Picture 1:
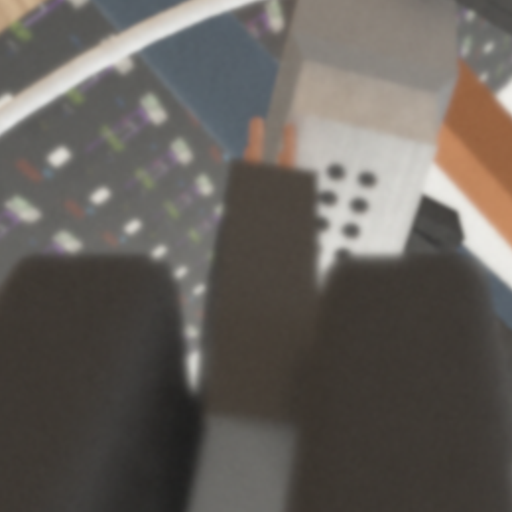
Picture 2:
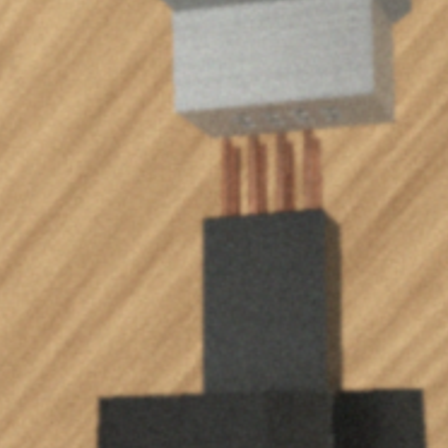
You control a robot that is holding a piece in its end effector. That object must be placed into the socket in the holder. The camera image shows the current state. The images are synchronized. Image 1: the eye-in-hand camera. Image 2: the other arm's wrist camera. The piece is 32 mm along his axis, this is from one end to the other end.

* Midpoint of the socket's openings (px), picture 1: (339, 215)
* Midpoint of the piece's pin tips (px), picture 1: (265, 167)
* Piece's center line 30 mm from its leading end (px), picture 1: (246, 476)
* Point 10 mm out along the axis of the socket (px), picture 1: (329, 295)
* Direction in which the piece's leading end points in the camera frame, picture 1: [-0.12, -0.48, 0.87]
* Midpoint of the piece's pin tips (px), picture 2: (271, 139)
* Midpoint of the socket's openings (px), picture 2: (287, 117)
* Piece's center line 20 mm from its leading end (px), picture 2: (272, 358)
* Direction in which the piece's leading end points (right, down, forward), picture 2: [0.00, -0.99, 0.14]
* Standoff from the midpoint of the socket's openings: 0.0003 m
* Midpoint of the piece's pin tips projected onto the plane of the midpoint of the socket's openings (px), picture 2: (271, 135)
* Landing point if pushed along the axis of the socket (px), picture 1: (265, 164)

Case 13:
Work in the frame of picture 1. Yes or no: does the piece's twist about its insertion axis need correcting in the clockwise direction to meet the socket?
Yes

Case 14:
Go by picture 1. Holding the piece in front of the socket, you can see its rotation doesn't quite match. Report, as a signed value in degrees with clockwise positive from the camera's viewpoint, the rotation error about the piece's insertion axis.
-2 degrees

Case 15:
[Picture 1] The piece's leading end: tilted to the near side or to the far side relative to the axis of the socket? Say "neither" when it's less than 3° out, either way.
neither

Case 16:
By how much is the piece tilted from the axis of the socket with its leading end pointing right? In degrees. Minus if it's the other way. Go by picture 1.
-5

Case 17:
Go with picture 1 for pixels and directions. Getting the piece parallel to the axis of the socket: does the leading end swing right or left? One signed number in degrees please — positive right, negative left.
5

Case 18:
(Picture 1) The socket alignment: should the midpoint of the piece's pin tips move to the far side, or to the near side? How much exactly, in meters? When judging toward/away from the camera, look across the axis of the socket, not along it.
Far side, 0.0036 m

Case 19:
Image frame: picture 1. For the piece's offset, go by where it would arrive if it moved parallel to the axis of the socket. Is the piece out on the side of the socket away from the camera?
No

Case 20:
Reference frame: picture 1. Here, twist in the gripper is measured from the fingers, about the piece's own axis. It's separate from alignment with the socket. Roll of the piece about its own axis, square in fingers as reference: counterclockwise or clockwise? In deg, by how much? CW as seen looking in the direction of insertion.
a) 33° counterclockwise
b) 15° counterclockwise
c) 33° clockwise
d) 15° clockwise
d
